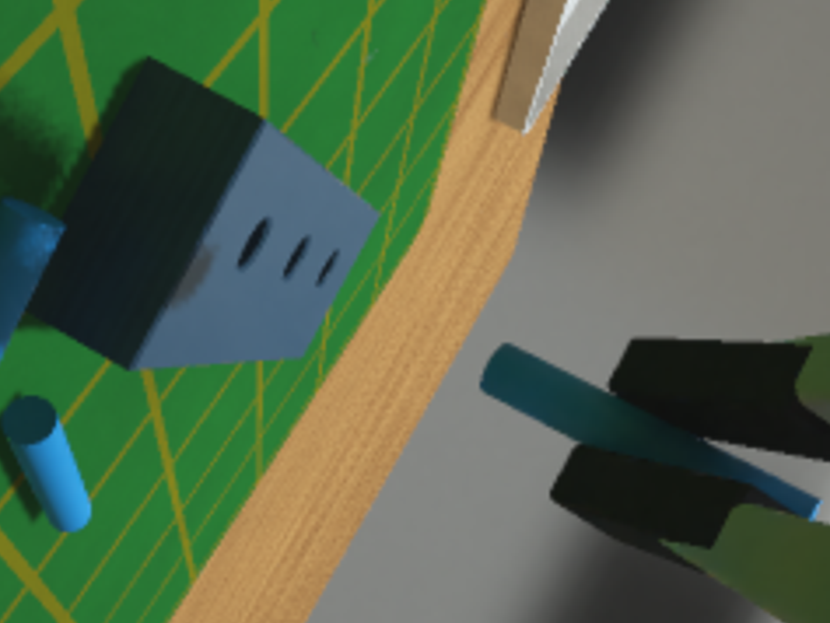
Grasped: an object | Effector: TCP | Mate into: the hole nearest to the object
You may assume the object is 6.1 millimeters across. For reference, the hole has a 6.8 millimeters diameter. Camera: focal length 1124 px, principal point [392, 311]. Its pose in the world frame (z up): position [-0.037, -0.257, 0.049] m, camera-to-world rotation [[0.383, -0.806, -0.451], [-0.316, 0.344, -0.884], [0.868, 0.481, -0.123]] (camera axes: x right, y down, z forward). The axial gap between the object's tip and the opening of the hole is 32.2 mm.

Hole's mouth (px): [254, 244]
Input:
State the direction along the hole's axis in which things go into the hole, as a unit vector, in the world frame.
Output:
[0.00, 0.00, -1.00]
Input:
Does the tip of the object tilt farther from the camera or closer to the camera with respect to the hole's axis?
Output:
Farther
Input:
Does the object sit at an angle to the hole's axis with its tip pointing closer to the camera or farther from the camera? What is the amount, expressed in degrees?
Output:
18.5° farther
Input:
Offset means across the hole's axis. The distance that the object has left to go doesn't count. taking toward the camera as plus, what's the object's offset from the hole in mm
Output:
+6.9 mm
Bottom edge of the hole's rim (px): [240, 269]
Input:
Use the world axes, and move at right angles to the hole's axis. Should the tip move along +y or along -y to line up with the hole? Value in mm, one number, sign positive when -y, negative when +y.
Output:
+5.6
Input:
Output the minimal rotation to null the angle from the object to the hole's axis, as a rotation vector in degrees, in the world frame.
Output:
[16, -10, 0]
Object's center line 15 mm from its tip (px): [617, 430]
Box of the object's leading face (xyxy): [480, 342, 510, 392]
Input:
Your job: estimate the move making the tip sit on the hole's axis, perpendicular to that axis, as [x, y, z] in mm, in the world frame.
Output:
[-4.2, -5.6, 0.0]
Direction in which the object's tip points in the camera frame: [-0.80, -0.41, 0.43]
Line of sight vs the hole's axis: 75.2°
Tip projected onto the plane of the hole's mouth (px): [245, 228]
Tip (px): [495, 367]
